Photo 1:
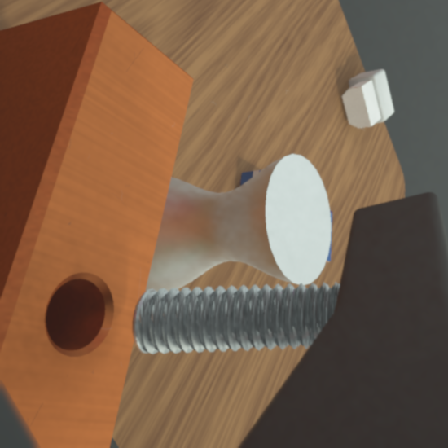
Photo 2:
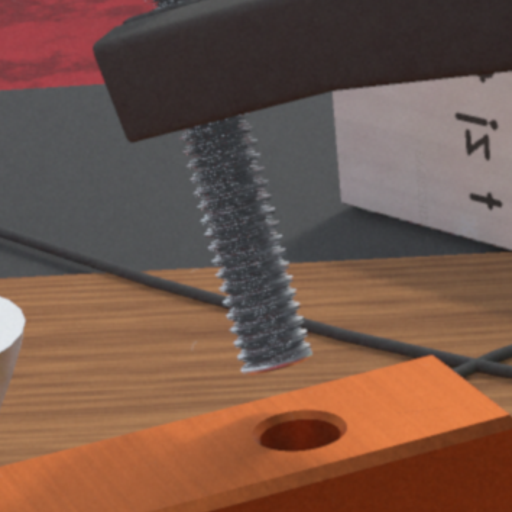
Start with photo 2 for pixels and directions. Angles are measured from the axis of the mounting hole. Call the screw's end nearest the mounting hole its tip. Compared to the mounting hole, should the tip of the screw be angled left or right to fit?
Left.

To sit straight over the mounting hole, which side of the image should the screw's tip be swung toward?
Left

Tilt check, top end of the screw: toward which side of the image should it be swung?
Right

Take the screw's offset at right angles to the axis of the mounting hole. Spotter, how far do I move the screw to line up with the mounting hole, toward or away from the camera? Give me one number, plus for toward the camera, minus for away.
+5.9 mm

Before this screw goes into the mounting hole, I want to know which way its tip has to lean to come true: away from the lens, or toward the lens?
Away from the lens

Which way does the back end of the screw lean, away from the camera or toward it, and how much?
Away from the camera, 16 degrees.

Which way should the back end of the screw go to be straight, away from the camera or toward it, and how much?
Toward the camera, 16 degrees.

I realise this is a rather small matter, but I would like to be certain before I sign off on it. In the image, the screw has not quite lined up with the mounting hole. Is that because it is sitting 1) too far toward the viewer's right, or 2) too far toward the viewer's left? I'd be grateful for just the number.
2
